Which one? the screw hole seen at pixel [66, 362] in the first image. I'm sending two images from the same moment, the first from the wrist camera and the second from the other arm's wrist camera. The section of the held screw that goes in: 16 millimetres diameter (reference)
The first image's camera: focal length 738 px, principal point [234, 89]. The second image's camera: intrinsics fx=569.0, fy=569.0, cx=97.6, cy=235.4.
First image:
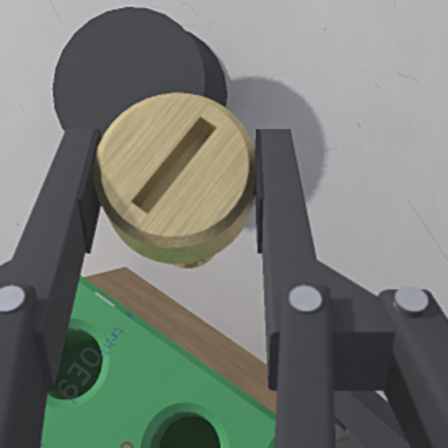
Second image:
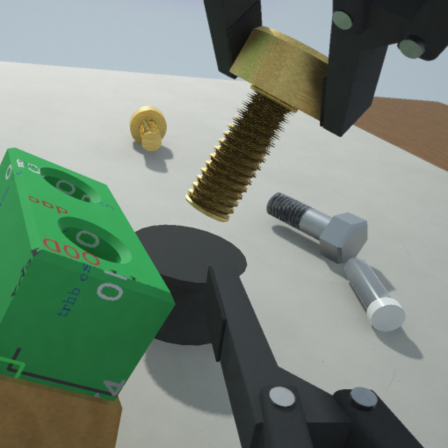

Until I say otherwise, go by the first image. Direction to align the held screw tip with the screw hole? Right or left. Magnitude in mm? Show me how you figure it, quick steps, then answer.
Leading end at [189, 238], screw hole at [66, 362]
Gap along the axis ≈ 11.8 mm
Pushed straight in, it lands at [191, 249]
Its miss has a component of 118.2 px right
Scale that way ≈ 3.92 px/mm
Offset = 118.2 / 3.92 = 30.2 mm
Answer: Left, 30.2 mm
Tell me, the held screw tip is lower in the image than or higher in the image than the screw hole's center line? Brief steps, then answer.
Leading end at [189, 238], screw hole at [66, 362]
Gap along the axis ≈ 11.8 mm
Pushed straight in, it lands at [191, 249]
Its miss has a component of 112.6 px toward the top of the picture
Scale that way ≈ 4.04 px/mm
Offset = 112.6 / 4.04 = 27.9 mm
Answer: Higher
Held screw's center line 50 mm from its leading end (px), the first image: [176, 169]
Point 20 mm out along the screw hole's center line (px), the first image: [48, 352]
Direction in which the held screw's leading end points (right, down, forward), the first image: [0.00, 0.44, 0.90]
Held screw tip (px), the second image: [205, 209]
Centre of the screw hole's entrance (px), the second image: [70, 184]
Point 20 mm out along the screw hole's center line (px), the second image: [100, 126]
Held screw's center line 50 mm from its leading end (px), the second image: [297, 60]
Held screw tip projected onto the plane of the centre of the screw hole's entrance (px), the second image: [186, 240]
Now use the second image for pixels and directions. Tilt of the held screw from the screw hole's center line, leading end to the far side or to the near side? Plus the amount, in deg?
0°
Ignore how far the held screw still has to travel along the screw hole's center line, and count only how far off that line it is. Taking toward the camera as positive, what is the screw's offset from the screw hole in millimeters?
-8.7 mm
